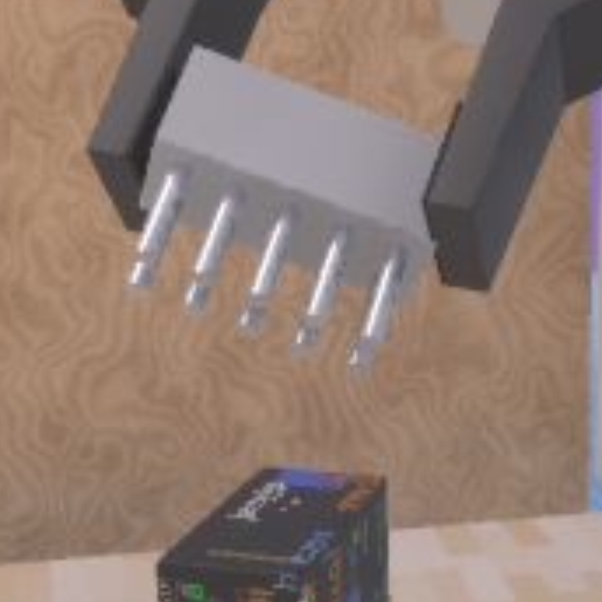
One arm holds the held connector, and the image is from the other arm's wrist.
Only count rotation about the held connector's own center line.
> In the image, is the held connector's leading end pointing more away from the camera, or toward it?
toward
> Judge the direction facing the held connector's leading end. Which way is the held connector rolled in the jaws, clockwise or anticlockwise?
clockwise
